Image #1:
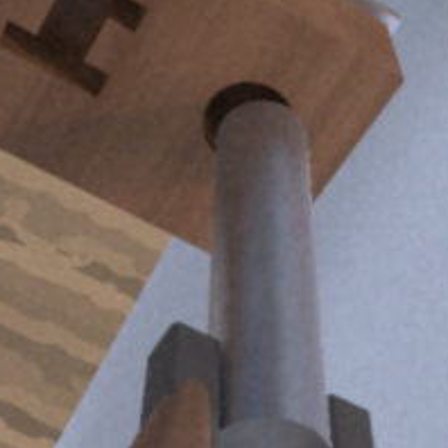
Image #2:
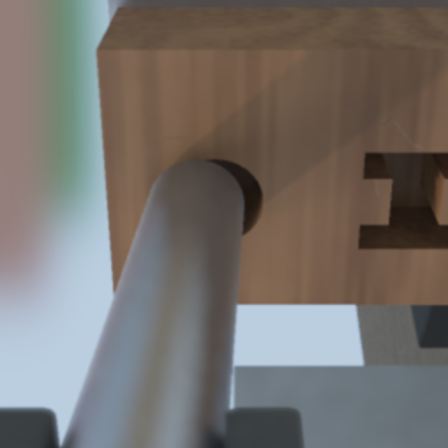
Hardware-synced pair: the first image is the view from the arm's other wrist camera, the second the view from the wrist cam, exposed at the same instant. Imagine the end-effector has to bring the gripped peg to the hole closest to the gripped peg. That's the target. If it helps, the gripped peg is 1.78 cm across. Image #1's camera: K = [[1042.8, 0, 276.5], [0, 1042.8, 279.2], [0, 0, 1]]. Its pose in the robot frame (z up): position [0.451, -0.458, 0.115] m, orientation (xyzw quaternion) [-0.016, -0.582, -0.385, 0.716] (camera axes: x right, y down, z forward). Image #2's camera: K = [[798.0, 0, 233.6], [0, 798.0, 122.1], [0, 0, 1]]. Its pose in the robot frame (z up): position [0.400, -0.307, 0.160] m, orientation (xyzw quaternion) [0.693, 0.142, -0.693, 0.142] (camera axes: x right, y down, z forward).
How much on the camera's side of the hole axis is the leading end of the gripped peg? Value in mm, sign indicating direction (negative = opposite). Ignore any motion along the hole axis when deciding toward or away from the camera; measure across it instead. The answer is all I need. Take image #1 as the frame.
-3
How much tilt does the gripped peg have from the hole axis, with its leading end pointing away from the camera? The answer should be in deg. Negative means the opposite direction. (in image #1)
-5
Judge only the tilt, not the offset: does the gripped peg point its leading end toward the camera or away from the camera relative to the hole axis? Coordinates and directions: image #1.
toward
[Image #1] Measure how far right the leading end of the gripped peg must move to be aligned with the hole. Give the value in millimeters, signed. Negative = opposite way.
-3
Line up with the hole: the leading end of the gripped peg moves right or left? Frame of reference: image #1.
left
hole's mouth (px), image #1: (248, 124)
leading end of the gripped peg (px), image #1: (261, 140)
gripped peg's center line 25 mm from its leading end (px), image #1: (263, 216)
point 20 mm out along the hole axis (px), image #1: (248, 174)
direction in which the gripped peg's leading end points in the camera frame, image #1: [-0.02, -0.64, 0.77]
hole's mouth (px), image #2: (215, 202)
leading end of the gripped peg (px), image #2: (196, 203)
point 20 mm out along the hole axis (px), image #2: (213, 260)
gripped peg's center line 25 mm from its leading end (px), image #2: (183, 269)
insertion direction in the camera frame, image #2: [0.00, -0.39, 0.92]
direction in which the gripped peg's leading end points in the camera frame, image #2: [0.04, -0.32, 0.95]
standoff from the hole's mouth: 2 mm
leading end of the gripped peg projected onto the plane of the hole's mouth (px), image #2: (197, 198)
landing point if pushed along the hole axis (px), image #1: (261, 136)
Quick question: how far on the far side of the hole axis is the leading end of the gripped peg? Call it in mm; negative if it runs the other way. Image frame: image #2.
-1
